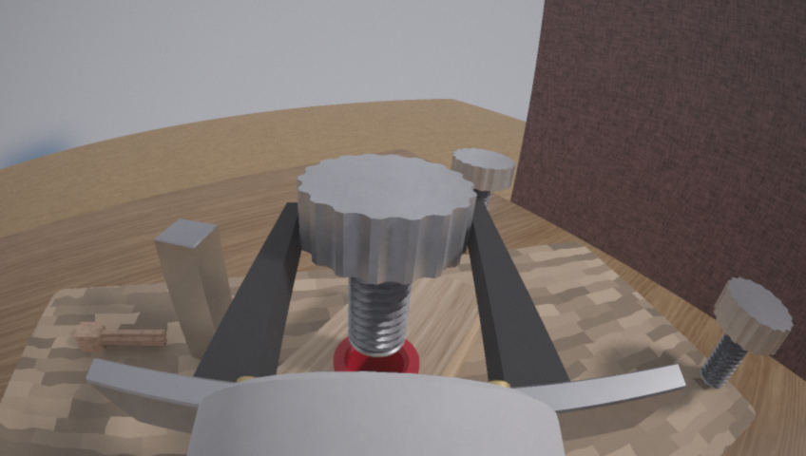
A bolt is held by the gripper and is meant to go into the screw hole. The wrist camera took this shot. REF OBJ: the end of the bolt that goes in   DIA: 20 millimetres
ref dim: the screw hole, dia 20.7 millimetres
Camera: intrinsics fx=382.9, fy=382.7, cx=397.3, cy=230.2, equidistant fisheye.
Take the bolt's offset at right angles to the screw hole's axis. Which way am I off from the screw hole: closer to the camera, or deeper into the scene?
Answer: Closer to the camera.

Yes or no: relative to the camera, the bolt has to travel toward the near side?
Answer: No
